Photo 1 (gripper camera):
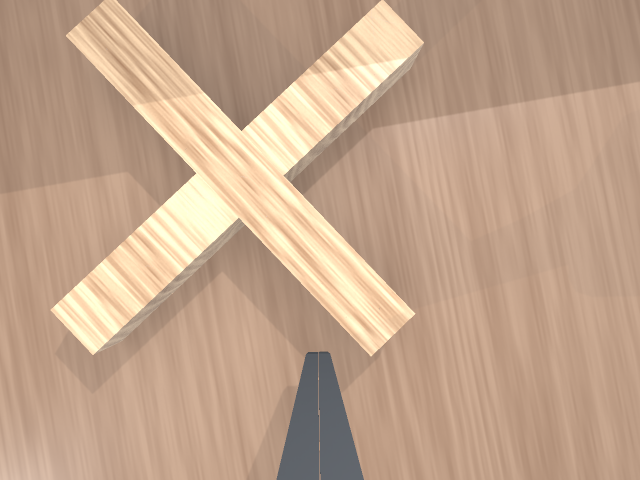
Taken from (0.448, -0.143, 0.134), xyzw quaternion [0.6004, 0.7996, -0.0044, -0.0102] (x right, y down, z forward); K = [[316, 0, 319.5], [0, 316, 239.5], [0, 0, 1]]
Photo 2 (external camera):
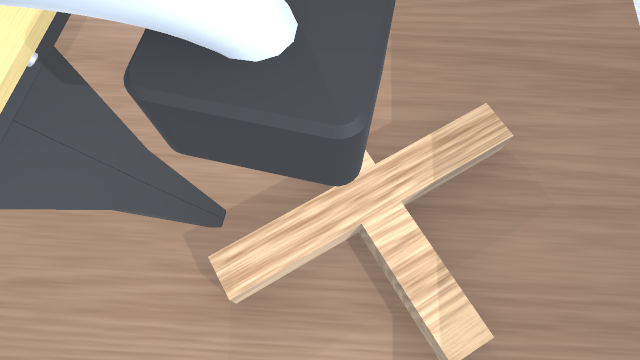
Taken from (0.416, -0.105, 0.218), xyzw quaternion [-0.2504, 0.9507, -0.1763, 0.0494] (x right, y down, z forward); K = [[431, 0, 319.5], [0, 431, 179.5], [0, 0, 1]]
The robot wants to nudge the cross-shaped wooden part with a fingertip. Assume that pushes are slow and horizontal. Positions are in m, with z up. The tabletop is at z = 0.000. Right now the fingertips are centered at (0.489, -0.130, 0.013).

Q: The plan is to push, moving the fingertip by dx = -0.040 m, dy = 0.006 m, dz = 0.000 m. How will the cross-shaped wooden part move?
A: It slides, and turns counterclockwise by about 15° (seen from above).

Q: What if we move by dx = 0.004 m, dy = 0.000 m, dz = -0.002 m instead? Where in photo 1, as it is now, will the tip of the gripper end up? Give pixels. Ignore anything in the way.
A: (315, 365)
